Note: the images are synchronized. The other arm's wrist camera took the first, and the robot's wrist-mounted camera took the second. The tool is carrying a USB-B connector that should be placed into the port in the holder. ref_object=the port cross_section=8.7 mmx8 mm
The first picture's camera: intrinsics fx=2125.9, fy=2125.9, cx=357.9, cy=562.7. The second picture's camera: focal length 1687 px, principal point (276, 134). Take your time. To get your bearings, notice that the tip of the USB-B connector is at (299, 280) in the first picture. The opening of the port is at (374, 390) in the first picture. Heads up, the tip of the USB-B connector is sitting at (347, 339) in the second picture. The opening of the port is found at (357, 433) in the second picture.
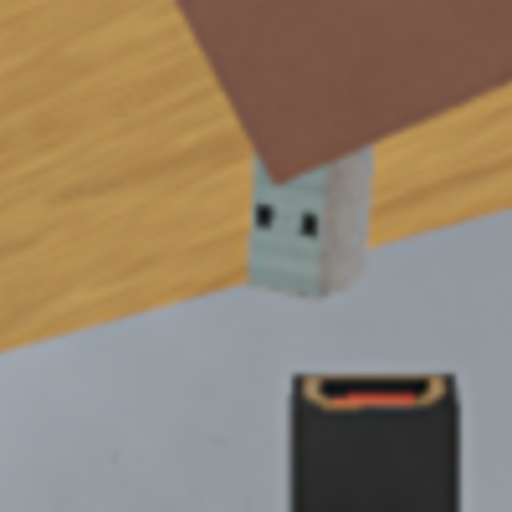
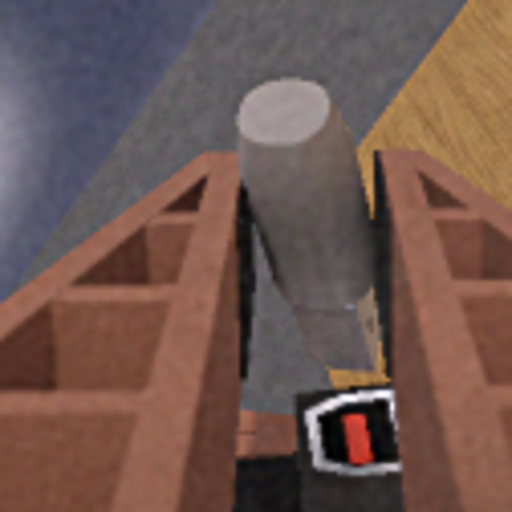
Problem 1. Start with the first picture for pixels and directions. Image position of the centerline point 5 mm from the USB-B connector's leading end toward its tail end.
(303, 217)

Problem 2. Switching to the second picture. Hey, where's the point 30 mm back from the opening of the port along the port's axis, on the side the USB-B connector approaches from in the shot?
(351, 233)

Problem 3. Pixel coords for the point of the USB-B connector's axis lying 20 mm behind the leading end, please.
(314, 220)

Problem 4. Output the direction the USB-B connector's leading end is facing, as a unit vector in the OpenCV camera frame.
[0.19, 0.66, 0.72]

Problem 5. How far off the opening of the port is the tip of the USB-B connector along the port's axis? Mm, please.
8.7 mm

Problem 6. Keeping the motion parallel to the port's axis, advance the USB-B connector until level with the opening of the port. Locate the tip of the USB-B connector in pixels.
(349, 393)

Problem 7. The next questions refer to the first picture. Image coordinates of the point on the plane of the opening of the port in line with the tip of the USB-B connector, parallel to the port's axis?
(302, 392)

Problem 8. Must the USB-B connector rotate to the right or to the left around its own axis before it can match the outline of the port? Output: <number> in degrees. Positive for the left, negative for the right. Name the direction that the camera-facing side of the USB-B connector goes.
-19

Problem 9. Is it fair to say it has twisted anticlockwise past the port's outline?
No

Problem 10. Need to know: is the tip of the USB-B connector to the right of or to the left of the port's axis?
left

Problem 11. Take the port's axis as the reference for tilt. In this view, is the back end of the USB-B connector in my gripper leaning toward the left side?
No

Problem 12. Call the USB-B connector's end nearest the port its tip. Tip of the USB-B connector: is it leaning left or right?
Left.

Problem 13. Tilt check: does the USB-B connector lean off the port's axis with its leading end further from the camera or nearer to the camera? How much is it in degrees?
9° further

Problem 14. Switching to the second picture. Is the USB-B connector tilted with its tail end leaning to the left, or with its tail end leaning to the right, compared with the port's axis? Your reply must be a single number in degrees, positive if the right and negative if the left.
-8

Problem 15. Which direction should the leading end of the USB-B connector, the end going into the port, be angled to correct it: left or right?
left
